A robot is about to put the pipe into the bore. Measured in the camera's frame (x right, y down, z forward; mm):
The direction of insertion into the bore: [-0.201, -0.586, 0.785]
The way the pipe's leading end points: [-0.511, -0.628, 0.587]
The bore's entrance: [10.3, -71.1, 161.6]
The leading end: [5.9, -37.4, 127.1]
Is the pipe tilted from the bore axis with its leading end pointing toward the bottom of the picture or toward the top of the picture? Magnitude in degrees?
Up, 8.7 degrees
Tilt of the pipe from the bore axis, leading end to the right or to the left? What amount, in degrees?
Left, 19.3 degrees
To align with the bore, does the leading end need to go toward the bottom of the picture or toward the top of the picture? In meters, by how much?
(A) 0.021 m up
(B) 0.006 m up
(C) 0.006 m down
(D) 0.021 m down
B
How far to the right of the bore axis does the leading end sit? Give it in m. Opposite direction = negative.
-0.014
